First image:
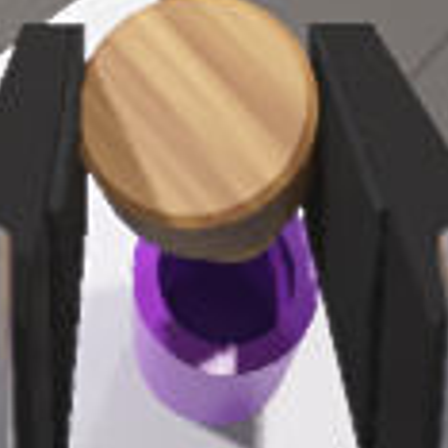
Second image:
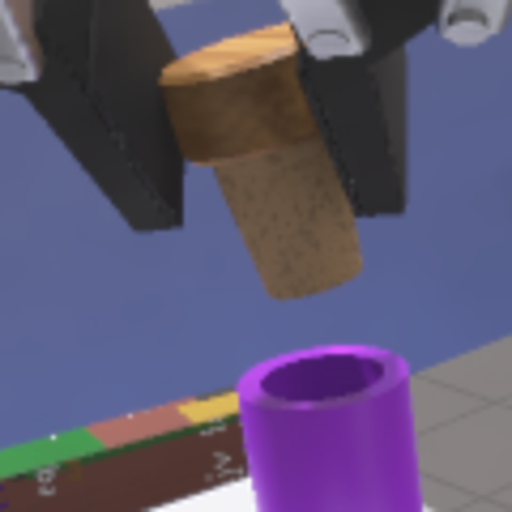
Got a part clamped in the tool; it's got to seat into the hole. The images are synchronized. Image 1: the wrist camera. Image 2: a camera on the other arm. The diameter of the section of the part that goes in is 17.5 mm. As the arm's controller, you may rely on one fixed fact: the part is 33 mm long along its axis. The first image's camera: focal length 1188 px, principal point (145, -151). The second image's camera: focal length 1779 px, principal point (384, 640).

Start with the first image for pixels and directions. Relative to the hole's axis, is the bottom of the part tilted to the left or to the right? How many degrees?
9.5° right
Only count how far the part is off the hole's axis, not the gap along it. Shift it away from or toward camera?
Toward
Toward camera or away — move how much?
4.5 mm toward the camera.
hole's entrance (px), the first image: (226, 271)
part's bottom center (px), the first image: (229, 204)
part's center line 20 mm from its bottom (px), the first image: (208, 145)
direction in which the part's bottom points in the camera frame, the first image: [0.17, 0.55, 0.82]
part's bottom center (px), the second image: (315, 280)
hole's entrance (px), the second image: (322, 377)
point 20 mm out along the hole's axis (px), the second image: (304, 238)
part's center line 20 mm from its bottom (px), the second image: (272, 140)
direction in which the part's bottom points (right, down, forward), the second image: [0.27, 0.85, 0.45]
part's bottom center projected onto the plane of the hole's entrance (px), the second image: (326, 364)
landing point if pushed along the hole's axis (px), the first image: (223, 234)
